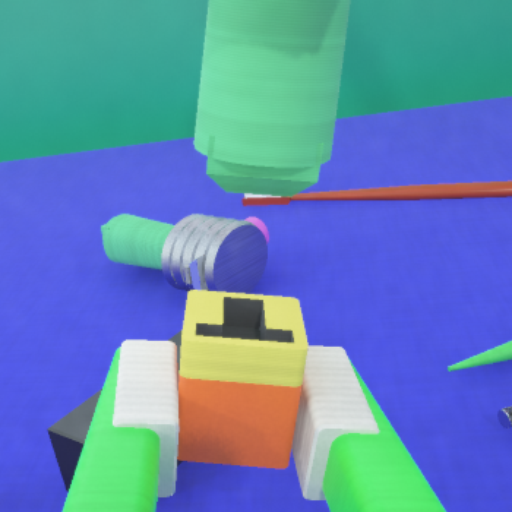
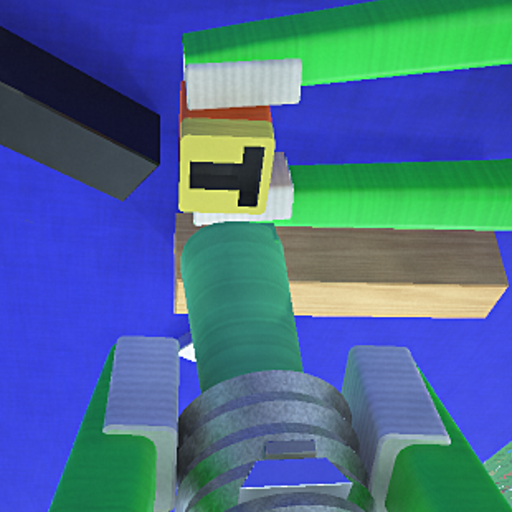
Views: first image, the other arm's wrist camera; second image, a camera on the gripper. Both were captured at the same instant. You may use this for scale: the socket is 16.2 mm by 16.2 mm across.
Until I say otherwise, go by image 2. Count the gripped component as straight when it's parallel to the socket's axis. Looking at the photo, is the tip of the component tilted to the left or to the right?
To the left.
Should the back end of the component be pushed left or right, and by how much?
Left, 3°
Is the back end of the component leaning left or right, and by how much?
Right, 3°
